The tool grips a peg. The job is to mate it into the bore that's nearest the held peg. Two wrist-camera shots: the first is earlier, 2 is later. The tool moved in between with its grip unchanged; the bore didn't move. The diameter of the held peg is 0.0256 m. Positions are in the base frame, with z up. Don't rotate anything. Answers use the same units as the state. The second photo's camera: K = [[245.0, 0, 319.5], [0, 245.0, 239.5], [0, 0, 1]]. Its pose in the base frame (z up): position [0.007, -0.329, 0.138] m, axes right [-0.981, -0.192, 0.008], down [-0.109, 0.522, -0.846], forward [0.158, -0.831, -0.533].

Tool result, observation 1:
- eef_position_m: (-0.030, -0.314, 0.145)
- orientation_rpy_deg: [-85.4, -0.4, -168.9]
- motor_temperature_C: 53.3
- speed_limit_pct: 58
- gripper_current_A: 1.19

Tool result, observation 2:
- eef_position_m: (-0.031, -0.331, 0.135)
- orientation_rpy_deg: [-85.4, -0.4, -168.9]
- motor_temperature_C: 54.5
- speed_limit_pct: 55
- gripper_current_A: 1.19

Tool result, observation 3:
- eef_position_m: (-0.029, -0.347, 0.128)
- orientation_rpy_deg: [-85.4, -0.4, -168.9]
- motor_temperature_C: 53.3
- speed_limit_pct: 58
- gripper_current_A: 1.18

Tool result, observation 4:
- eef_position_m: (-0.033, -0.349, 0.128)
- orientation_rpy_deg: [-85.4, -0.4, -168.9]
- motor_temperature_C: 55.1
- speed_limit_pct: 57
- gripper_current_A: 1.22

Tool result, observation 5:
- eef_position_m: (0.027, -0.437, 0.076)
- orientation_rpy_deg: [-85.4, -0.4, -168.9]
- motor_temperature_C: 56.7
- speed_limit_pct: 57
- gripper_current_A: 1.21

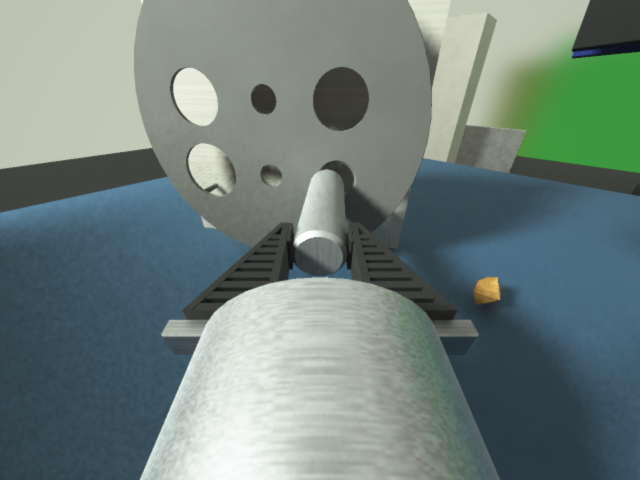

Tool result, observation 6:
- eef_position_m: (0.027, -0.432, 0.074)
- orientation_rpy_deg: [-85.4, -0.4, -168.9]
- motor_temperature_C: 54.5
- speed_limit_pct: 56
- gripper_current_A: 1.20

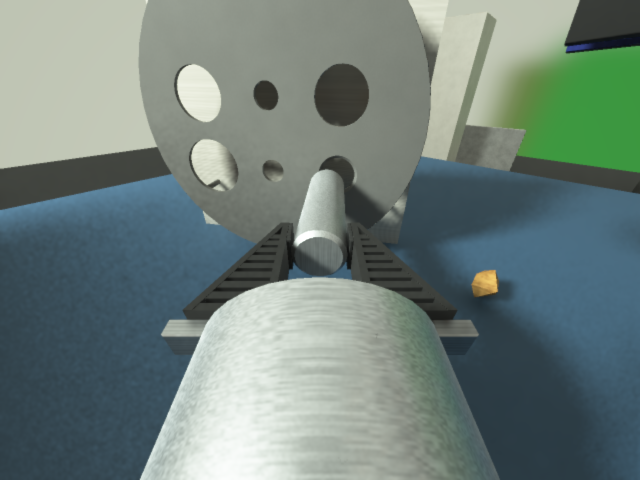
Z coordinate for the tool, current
0.074
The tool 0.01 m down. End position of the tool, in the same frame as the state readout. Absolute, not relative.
(0.027, -0.432, 0.064)
